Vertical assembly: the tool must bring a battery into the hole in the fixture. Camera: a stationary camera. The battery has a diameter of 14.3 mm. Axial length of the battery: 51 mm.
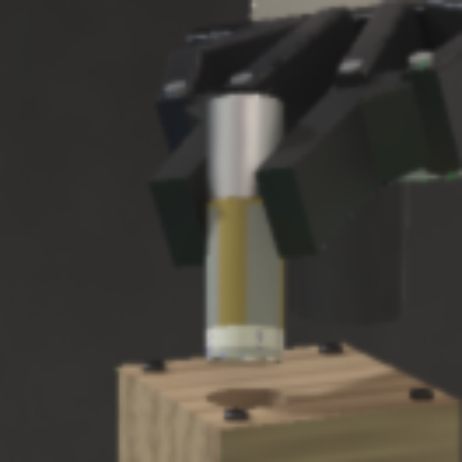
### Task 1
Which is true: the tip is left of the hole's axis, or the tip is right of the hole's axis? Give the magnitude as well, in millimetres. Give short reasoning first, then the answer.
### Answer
Tip at (244,362), hole at (248,398)
Gap along the axis ≈ 7.1 mm
Pushed straight in, it lands at (244,399)
Its miss has a component of 3.1 px left
Scale that way ≈ 5.29 px/mm
Offset = 3.1 / 5.29 = 0.6 mm
Answer: left, 0.6 mm

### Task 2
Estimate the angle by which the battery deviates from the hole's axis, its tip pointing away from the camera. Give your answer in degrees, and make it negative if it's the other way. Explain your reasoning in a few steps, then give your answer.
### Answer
If it were straight, the battery would be seen about 76° from end-on
It's seen about 98° from end-on
Its tail end leans 98 - 76 = 22° away from the camera, so its tip points toward the camera
Answer: -22

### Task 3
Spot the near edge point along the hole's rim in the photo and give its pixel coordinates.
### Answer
(248,408)

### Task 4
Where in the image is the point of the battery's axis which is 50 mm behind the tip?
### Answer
(245,102)

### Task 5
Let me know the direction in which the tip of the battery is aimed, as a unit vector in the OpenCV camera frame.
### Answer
[0.00, 0.99, -0.11]

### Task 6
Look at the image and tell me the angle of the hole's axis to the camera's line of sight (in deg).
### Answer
75°

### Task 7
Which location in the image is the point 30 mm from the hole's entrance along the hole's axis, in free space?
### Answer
(248,242)

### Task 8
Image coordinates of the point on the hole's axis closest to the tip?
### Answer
(248,361)
